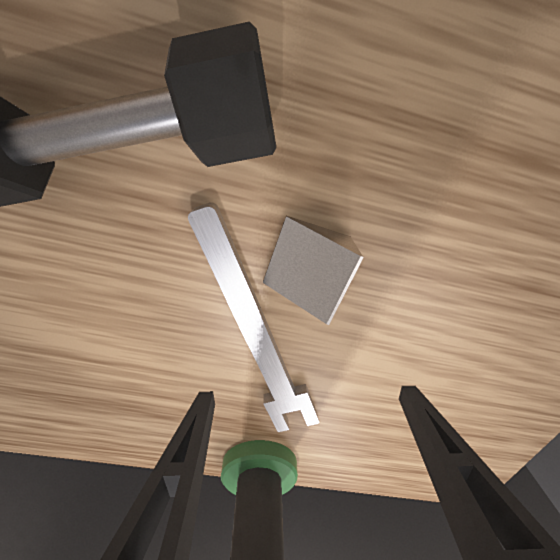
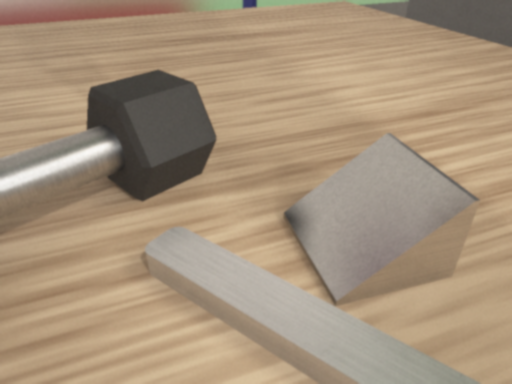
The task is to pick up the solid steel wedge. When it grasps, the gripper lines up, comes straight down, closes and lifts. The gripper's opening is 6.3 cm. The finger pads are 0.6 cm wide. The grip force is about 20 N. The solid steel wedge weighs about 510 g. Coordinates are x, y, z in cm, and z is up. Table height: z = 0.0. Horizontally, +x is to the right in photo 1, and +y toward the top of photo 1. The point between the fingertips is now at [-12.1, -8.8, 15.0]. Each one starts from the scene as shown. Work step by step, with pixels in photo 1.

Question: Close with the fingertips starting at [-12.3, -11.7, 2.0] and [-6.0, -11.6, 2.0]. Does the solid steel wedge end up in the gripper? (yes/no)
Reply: Open fingertips: [284, 282] and [368, 280]
Their height above the table: 2.0 cm
Way in: clear.
The fingers overlap it by 1.8 cm from their tips.
They meet a corner or a slope.
That's too steep for friction to hold.
Answer: no

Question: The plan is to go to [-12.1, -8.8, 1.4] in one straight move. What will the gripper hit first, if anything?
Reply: Path of the gripper's tip: [307, 395] to [288, 243]
Height above the table: 15.0 cm to 1.4 cm
After 11.8 cm, a finger hits the solid steel wedge at [342, 256].
Answer: The solid steel wedge
